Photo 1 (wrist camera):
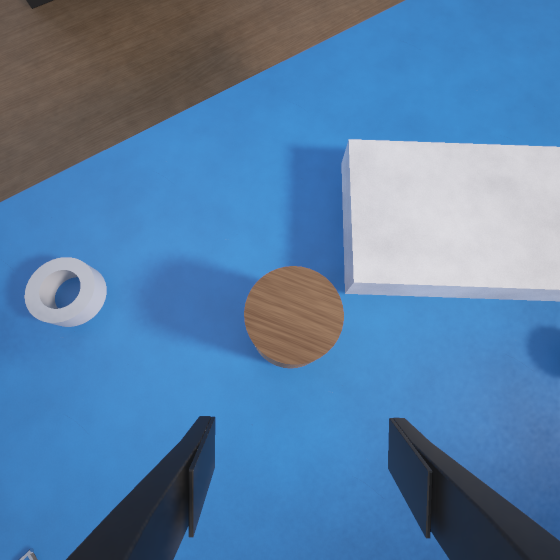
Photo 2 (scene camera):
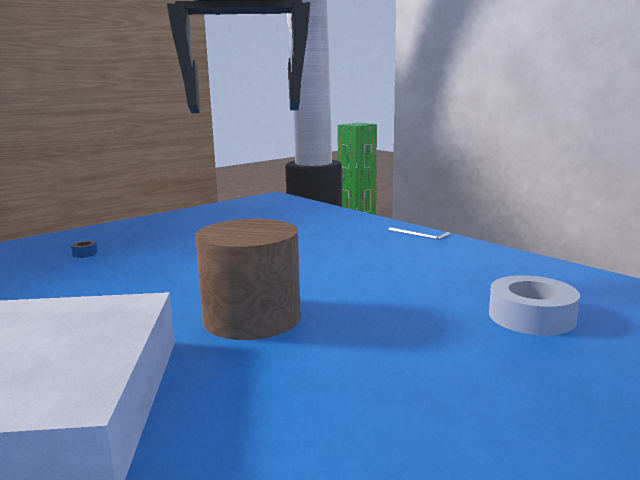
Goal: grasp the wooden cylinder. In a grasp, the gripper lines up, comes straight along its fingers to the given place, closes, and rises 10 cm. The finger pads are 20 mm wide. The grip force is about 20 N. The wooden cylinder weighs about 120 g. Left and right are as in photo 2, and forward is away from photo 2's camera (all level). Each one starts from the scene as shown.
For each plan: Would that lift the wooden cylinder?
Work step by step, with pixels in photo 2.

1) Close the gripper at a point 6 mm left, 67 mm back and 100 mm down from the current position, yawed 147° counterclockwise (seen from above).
Open fingertips: (191, 266) and (273, 280)
Their height above the table: 33 mm
Way in: a finger hits the wooden cylinder at (259, 245).
Answer: No.

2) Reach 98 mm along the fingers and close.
Open fingertips: (204, 247) and (297, 243)
Their height above the table: 41 mm
Way in: clear.
The fingers overlap it by 18 mm from their tips.
They meet a corner or a slope.
That's too steep for friction to hold.
Answer: No.
